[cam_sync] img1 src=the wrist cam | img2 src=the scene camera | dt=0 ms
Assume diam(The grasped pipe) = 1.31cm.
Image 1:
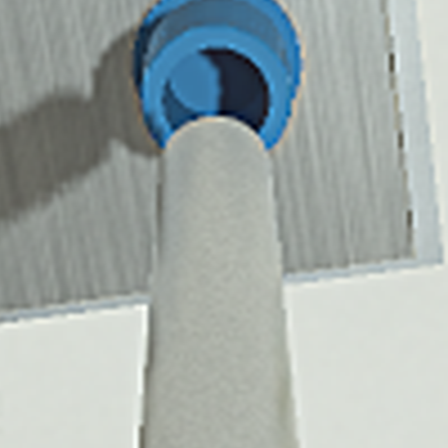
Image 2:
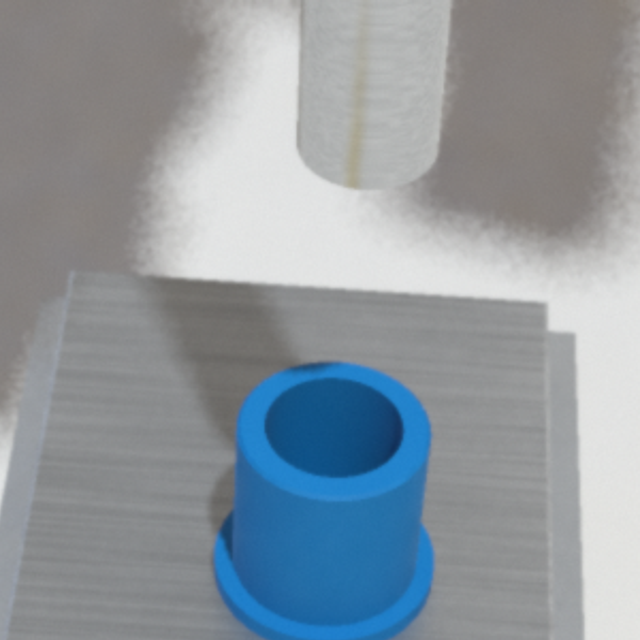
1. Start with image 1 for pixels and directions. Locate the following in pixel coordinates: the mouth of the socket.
[216, 100]
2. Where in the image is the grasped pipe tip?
[215, 171]
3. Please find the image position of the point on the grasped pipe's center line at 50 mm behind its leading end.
[217, 330]
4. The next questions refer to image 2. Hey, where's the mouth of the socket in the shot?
[334, 426]
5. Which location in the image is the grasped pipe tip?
[367, 144]
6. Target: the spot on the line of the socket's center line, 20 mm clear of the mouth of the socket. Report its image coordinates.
[345, 283]
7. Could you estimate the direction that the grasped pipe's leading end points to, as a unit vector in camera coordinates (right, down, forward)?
[0.01, 0.67, 0.75]
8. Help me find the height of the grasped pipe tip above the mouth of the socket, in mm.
37.4 mm
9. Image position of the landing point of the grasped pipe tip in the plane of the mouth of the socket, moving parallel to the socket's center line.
[344, 428]
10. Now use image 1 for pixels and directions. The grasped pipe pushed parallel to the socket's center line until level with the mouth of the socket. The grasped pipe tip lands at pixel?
[216, 92]
